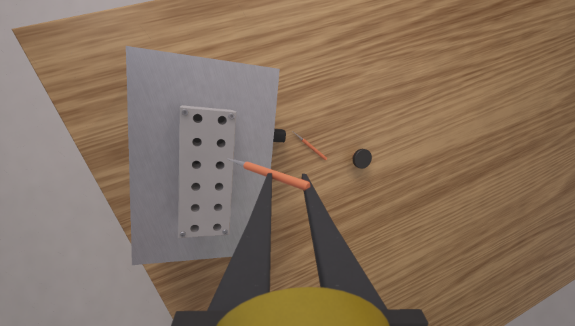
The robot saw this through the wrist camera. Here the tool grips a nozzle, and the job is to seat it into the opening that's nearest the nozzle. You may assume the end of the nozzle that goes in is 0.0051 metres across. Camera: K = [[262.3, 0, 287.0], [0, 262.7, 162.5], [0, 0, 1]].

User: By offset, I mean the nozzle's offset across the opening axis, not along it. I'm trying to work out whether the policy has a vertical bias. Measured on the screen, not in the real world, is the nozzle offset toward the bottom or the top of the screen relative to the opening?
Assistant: Bottom
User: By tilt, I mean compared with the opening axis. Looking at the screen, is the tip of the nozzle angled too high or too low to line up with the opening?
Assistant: Too high
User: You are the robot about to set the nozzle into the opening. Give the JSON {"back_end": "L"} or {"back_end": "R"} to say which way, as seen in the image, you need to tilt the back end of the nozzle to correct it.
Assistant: {"back_end": "L"}
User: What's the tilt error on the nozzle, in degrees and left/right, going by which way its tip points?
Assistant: 28° left
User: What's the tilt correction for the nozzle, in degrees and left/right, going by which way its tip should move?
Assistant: 28° right
